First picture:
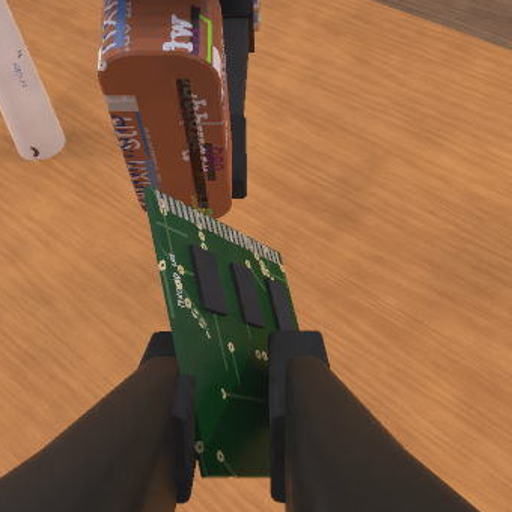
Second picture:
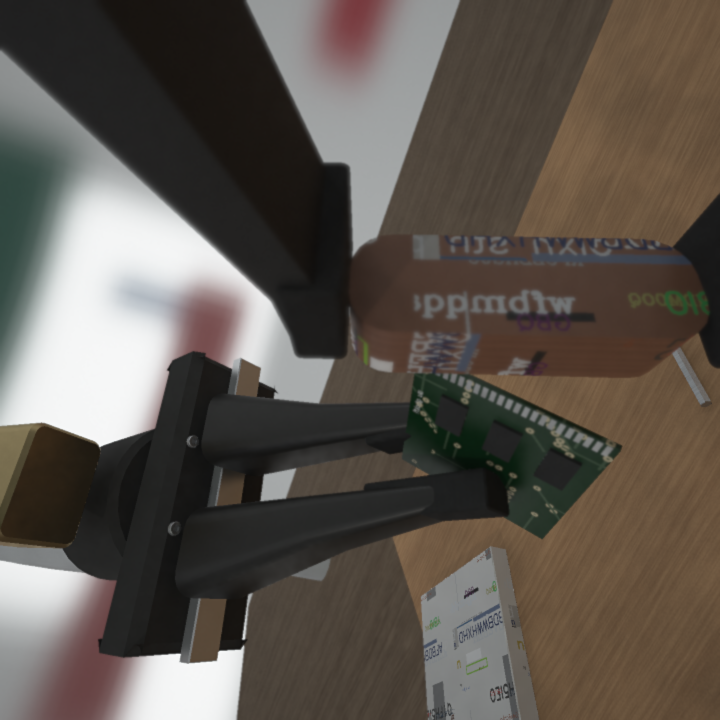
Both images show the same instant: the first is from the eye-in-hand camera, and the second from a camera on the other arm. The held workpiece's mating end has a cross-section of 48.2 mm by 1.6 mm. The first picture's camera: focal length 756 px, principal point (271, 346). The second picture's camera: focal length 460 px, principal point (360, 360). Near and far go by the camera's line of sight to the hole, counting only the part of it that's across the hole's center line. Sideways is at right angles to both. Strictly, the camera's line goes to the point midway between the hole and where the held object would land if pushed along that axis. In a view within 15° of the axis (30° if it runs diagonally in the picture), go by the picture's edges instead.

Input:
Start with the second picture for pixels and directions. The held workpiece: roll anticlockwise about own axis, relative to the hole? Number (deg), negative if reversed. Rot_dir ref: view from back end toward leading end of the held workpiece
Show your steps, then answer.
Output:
Across its leading end, its midline runs from (420, 352) to (619, 446)
Matched to the hole, that would run from (407, 393) to (617, 399)
So it's rolled about 31° anticlockwise
So: 31
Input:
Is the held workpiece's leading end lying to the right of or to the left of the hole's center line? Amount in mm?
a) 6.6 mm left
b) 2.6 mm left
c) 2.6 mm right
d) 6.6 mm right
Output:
d
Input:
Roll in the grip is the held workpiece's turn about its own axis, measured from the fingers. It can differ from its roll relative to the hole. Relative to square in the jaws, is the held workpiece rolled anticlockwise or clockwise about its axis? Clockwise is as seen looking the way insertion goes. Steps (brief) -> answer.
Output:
Across its leading end, its midline runs from (420, 352) to (619, 446)
Square in the fingers, that would run from (407, 393) to (617, 399)
So it's rolled about 31° anticlockwise
So: anticlockwise
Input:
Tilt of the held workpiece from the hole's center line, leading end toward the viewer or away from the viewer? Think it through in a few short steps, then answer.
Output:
Leading end at (512, 396)
30 mm back along its center line: (484, 459)
If it were straight, that would be at (482, 437)
The difference has a component of 18.0 px toward the viewer
At about 3.31 px/mm, that's 18.0 / 3.31 = 5.4 mm
Its back end leans asin(5.4 / 30) = 10° that way, so its leading end points away from the viewer
So: away
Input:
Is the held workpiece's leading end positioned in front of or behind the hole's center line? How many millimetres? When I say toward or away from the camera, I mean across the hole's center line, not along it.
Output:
1.7 mm in front
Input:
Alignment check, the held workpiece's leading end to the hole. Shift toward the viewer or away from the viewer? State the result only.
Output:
away
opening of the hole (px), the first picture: (194, 154)
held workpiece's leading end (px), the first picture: (219, 224)
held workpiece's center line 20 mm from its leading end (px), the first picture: (240, 311)
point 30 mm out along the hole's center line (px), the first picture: (191, 288)
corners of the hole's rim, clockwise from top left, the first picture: (175, 80), (189, 80), (208, 210), (198, 210)
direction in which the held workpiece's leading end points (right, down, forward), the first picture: [-0.23, -0.93, 0.29]
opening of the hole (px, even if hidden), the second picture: (505, 346)
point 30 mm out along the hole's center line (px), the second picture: (475, 402)
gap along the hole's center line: 13.7 mm
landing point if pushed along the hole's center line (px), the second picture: (531, 369)
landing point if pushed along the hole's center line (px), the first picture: (220, 166)
